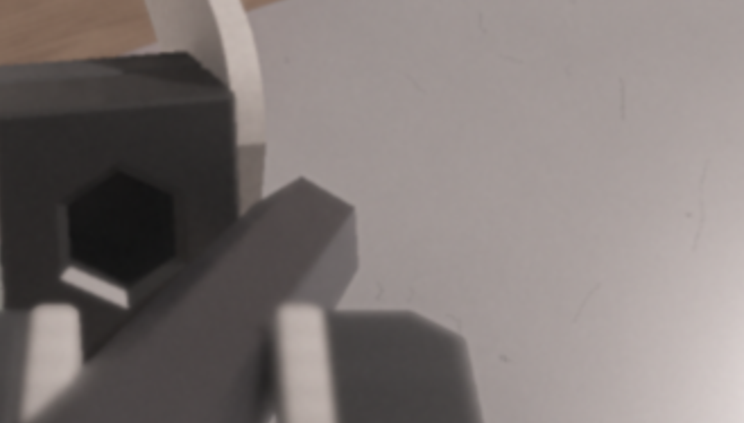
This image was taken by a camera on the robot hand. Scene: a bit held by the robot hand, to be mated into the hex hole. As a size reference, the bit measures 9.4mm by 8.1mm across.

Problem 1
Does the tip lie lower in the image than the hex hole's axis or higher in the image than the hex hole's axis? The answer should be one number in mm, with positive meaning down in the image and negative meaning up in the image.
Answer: -0.6

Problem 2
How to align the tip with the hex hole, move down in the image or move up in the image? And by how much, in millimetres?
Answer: 0.6 mm down

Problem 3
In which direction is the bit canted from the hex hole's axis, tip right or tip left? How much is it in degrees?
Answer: 28° right

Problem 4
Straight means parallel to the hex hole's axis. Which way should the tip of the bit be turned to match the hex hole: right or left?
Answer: Left
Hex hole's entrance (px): (123, 234)
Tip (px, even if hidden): (306, 234)
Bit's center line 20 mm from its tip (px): (236, 322)
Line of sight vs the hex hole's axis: 19°
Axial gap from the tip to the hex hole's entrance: 4.2 mm
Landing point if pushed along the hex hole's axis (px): (292, 218)
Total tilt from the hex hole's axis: 28°
